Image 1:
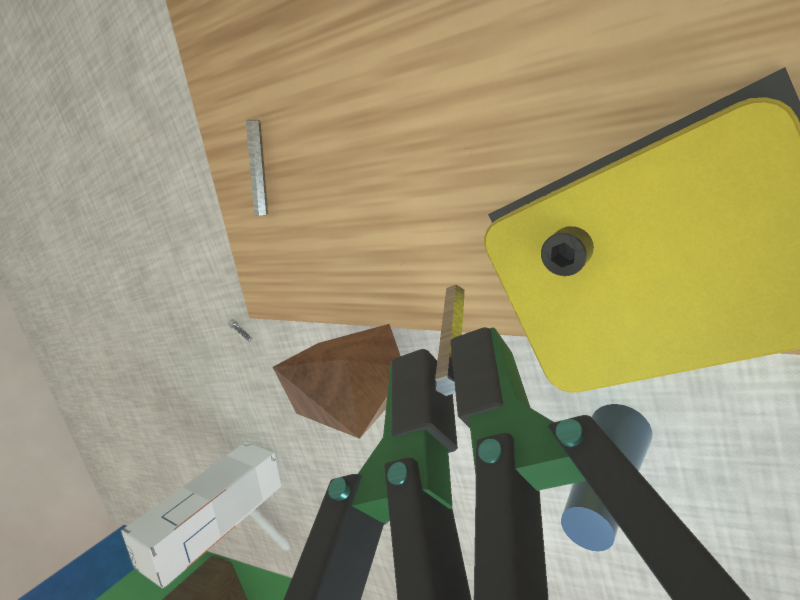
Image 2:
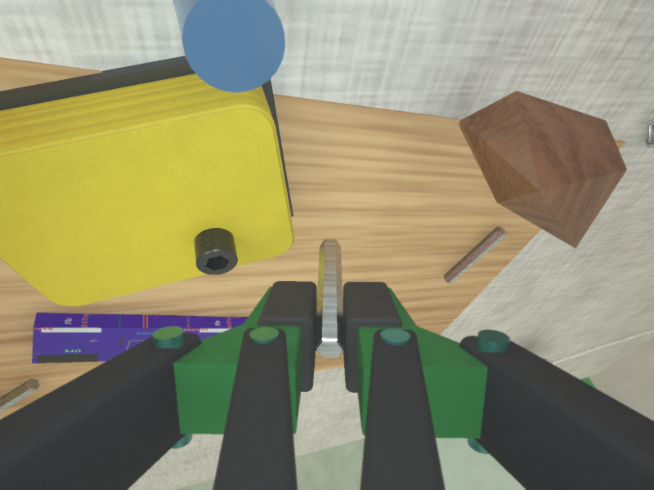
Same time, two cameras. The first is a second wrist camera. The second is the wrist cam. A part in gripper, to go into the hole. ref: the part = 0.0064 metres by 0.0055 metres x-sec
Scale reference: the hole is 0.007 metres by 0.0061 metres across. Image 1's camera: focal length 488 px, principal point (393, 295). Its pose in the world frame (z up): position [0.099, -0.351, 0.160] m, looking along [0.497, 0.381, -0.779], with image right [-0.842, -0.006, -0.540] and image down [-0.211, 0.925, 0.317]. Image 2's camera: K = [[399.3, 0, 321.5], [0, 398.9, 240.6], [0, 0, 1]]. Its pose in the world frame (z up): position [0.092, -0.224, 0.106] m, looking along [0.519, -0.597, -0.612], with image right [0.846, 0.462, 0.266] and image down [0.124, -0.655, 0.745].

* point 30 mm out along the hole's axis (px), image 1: (525, 290)
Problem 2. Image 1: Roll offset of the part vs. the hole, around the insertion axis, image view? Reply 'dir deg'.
cw 5.5
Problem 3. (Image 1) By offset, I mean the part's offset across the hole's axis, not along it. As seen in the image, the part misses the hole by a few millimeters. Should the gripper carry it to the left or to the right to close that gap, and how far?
To the right, 29.4 mm
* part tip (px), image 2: (330, 245)
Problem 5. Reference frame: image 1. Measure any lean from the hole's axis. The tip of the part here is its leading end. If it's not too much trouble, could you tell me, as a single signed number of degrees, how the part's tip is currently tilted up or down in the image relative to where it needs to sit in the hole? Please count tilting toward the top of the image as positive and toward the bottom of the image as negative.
+9.8°
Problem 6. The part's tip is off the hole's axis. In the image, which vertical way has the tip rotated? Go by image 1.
Up
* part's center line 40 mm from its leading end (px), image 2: (329, 342)
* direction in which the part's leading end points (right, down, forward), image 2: [0.02, -0.51, 0.86]
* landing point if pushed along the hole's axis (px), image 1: (459, 289)
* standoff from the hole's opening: 2.7 mm
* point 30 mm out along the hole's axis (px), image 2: (230, 358)
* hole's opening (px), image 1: (562, 255)
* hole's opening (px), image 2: (217, 263)
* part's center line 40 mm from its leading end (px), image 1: (447, 381)
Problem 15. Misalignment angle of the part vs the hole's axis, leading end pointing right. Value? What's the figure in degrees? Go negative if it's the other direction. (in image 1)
-23.4
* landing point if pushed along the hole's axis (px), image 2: (327, 239)
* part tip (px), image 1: (455, 292)
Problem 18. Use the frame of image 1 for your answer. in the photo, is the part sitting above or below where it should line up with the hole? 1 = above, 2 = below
2
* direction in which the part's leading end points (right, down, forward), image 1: [0.15, -0.52, 0.84]
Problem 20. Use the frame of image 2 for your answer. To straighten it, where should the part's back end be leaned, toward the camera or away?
It should be leaned away from the camera.
